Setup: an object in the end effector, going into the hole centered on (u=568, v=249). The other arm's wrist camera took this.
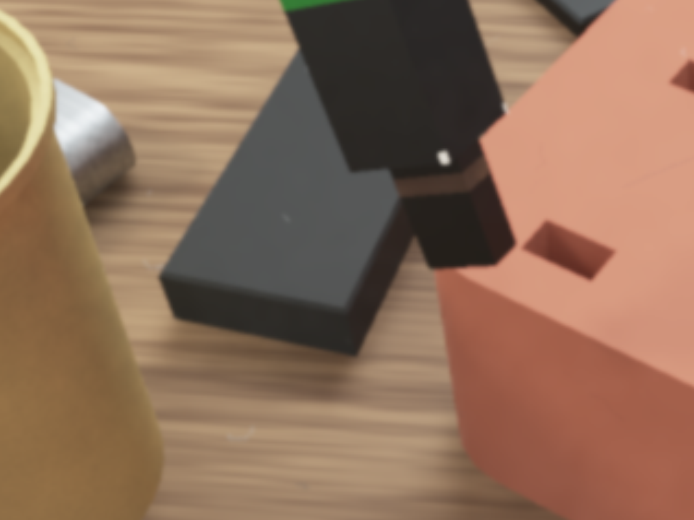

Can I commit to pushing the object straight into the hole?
Not yet. Swing the object's top 14° right and 24° towards the camera, pivoting on its lower end. Turn it 8° clockwise, as seen from its top. Move the object 9.9 mm right and 12.3 mm away from the camera. Then push it straight in.
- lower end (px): (473, 258)
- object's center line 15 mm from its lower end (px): (419, 116)
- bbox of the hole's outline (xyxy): [520, 219, 617, 281]
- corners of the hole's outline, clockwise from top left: (546, 219), (617, 251), (591, 281), (520, 248)
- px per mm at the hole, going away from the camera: 6.7
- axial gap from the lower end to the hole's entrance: 13.1 mm
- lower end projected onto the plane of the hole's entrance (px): (483, 343)
